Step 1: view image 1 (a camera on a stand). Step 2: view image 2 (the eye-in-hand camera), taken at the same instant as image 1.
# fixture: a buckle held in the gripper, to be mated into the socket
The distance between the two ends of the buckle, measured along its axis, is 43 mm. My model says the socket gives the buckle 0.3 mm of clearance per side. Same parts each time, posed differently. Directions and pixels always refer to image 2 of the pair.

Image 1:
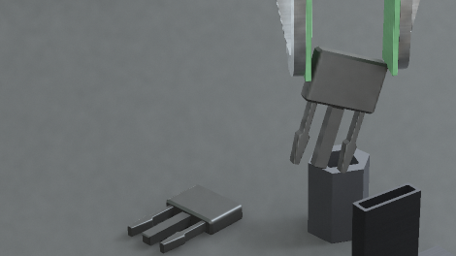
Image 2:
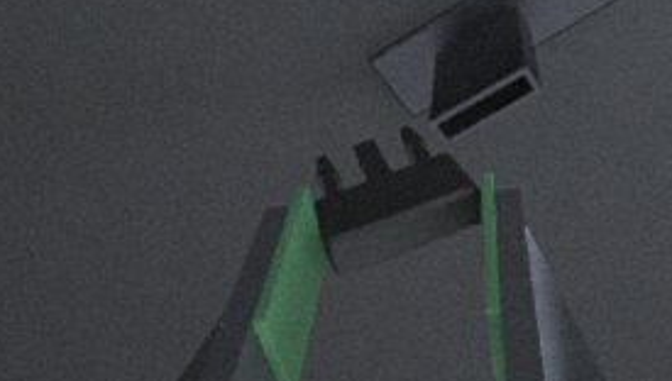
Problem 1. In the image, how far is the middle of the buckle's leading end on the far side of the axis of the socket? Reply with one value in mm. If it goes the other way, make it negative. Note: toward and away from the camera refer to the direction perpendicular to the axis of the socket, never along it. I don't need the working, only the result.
6
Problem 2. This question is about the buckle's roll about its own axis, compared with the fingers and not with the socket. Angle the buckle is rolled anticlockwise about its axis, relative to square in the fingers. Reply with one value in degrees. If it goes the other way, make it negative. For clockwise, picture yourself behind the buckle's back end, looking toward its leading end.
9
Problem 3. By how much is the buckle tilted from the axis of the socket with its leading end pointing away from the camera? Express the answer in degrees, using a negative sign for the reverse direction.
14
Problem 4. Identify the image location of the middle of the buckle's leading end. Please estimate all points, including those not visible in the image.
(365, 150)
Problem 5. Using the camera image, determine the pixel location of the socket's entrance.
(485, 107)

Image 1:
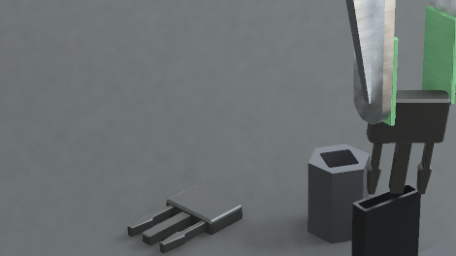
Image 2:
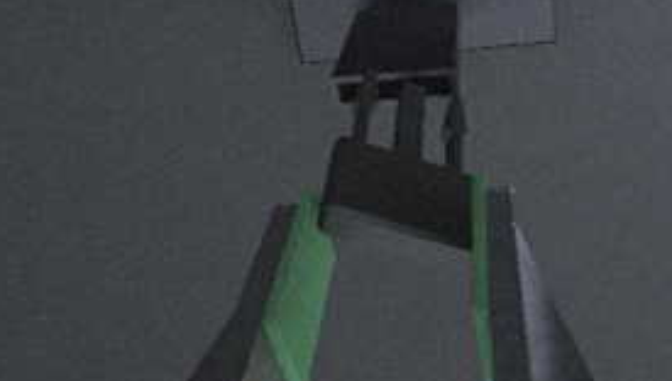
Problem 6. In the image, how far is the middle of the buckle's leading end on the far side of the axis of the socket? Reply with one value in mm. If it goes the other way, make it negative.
-1
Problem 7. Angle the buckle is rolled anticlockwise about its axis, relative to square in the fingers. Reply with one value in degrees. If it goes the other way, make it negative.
-29
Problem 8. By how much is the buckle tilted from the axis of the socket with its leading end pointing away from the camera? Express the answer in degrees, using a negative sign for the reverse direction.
-9
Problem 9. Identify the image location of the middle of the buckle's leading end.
(412, 90)
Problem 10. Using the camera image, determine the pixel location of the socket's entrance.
(394, 89)

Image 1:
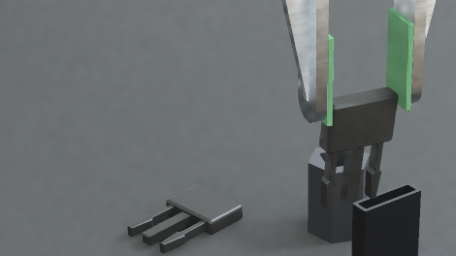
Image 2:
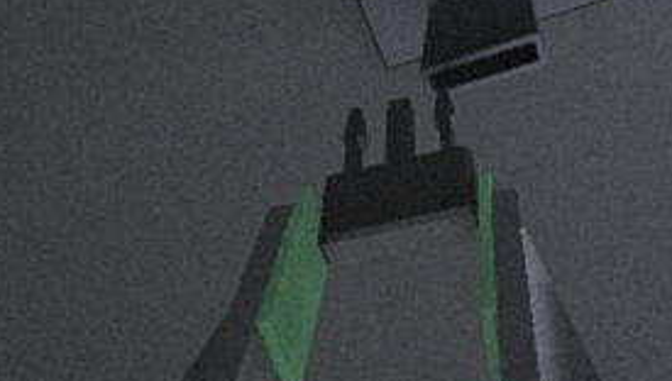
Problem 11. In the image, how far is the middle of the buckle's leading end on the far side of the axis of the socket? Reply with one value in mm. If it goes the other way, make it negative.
8
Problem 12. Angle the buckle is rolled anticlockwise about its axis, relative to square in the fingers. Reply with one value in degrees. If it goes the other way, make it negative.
7
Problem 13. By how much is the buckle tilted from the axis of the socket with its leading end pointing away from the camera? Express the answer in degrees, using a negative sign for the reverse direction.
-3
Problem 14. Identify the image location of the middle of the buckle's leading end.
(400, 106)
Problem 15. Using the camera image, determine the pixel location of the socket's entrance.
(483, 67)

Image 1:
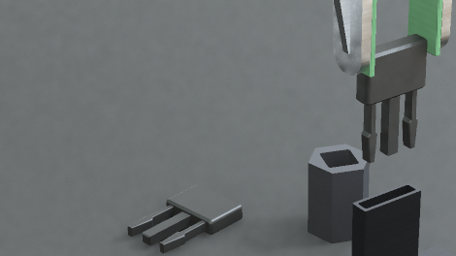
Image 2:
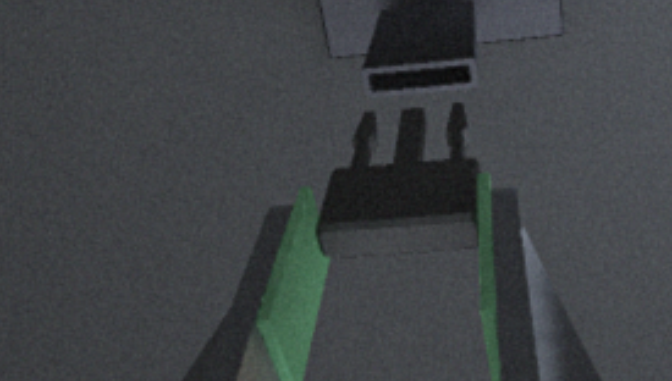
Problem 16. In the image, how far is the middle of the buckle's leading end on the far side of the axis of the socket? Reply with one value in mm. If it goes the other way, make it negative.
0
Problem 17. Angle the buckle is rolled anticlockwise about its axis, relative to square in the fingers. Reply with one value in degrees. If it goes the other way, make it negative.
0
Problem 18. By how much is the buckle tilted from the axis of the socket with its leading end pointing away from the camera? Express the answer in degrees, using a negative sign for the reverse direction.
0
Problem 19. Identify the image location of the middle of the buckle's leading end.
(414, 115)
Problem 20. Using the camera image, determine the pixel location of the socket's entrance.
(419, 78)
